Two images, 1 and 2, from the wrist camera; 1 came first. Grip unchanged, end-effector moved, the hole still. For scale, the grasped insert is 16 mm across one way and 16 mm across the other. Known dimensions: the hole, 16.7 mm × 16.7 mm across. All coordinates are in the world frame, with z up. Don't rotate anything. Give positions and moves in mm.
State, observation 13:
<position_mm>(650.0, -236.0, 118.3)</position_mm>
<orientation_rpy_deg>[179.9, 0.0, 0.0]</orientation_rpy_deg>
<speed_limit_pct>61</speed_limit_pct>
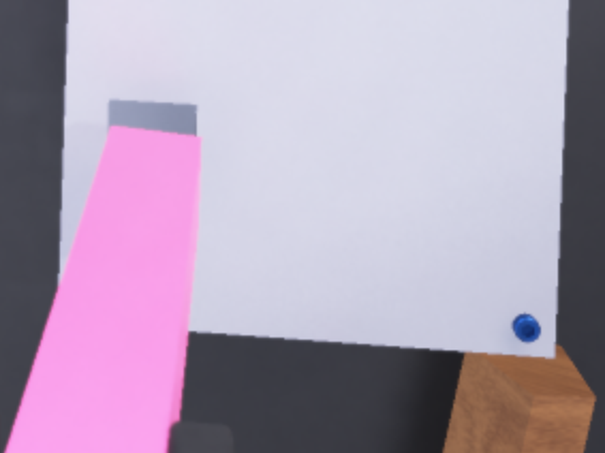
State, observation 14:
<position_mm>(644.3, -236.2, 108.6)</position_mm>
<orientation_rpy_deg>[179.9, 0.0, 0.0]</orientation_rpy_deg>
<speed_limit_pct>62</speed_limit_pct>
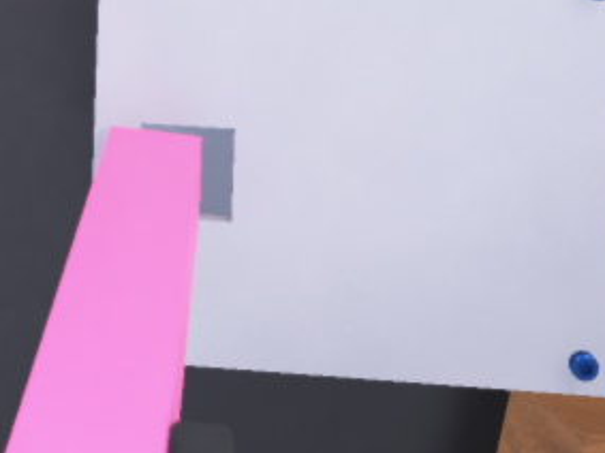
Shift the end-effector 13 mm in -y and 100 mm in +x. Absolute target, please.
(744.3, -249.2, 108.6)
